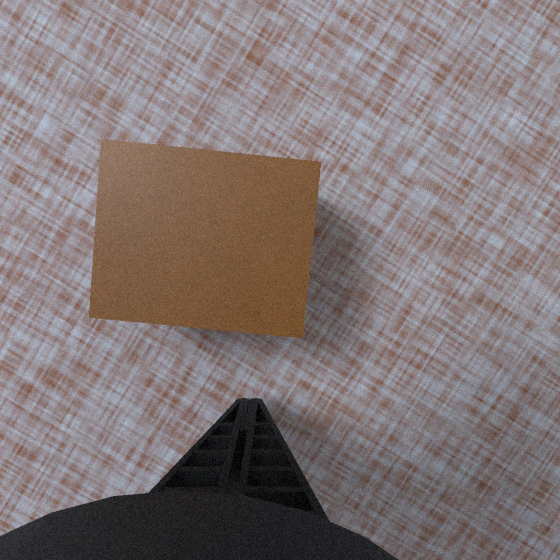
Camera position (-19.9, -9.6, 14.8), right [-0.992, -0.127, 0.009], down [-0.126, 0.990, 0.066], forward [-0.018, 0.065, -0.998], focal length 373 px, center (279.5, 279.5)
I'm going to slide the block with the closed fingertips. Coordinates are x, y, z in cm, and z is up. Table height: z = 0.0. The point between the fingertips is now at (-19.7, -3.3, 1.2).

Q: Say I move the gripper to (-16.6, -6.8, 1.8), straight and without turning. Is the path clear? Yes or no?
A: No
